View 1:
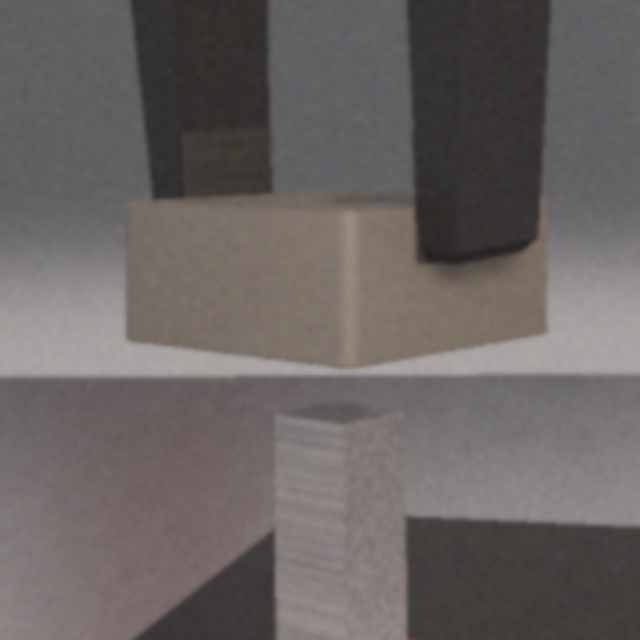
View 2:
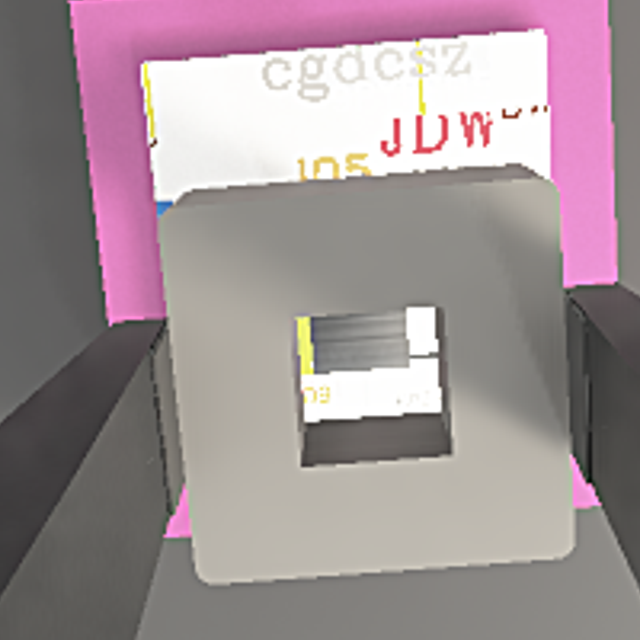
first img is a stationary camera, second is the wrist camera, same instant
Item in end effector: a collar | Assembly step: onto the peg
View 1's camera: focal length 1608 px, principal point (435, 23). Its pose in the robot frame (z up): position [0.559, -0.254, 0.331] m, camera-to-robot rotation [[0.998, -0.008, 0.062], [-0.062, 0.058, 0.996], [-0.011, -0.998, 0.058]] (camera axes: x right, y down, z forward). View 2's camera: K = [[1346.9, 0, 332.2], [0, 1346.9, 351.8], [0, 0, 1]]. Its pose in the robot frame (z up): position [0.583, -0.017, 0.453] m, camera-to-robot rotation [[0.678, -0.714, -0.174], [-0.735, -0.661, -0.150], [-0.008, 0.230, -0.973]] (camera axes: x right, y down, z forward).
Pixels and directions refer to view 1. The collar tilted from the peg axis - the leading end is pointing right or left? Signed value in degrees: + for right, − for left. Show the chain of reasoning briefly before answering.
Leading end at (339, 336)
10 mm back along its center line: (339, 259)
If it were straight, that would be at (338, 259)
The difference has a component of 0.7 px right
At about 7.7 px/mm, that's 0.7 / 7.7 = 0.1 mm
Its rear end leans asin(0.1 / 10) = 1° that way, so its leading end points left
Answer: -1
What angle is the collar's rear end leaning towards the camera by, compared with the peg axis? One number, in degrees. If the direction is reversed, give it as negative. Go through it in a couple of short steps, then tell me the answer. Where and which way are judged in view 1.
If it were straight, the collar would be seen about 82° from end-on
It's seen about 83° from end-on
Its rear end leans 83 - 82 = 1° away from the camera, so its leading end points towards the camera
Answer: -1
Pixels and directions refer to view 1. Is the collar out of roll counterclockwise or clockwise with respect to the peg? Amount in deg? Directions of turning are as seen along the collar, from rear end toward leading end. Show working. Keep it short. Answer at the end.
Across its leading end, its midline runs from (232, 325) to (459, 350)
Matched to the peg, that would run from (232, 325) to (459, 350)
So it's rolled about 0°
Answer: 0°
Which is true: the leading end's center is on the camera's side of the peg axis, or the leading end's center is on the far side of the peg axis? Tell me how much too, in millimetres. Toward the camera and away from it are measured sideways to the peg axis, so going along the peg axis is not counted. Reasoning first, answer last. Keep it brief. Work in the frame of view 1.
View 1: leading end at (339, 336), peg at (339, 412)
View 2: leading end at (368, 350), peg at (358, 323)
Let g be the gap along the axis, d the offset away from view 1's camera, and s the offset to the right in view 1
s ≈ 0.0 mm
In view 1 it looks 9.6 mm out along the axis: 0.98 g + 0.18 d = 9.6
In view 2 it looks 3.1 mm out along the axis: 0.21 g - 0.7 d - 0.68 s = 3.1
Solving: g = 10.1 mm, d = -1.4 mm
Answer: 1.4 mm to the camera's side
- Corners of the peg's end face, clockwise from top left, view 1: (275, 414), (337, 401), (404, 410), (342, 425)
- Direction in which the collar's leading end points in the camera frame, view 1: [0.00, 1.00, -0.06]
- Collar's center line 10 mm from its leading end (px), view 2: (370, 370)
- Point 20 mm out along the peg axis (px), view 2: (360, 362)
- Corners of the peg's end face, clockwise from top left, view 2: (305, 279), (404, 271), (410, 367), (313, 374)
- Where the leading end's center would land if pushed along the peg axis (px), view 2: (366, 331)
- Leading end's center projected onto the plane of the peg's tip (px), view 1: (339, 414)
